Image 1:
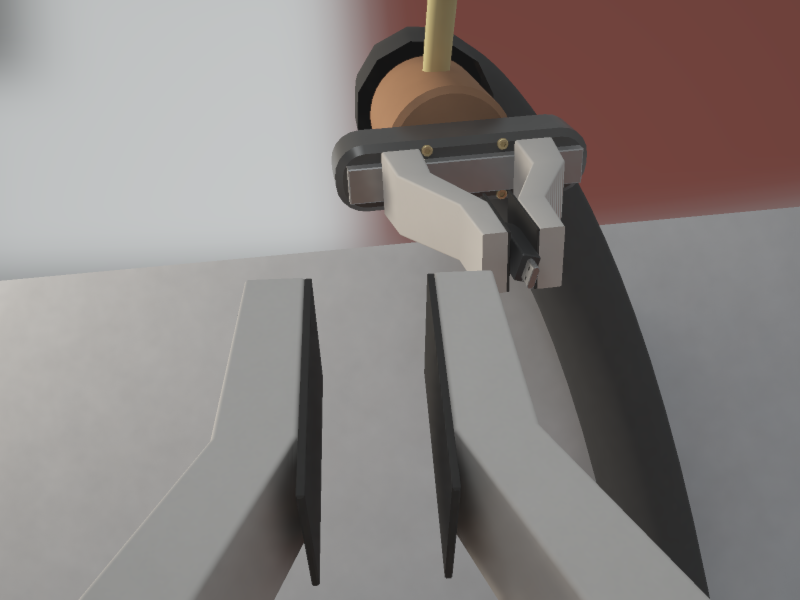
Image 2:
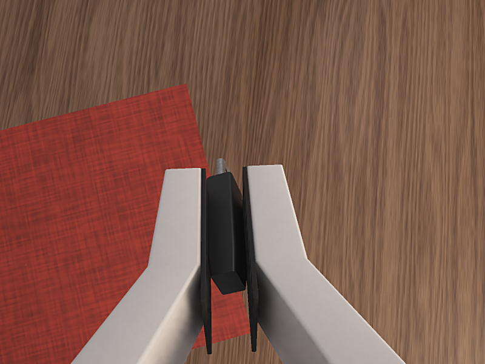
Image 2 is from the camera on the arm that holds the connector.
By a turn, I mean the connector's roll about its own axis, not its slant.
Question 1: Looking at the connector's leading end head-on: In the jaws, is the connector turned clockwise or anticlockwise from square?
Clockwise
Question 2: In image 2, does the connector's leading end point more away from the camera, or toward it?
Away
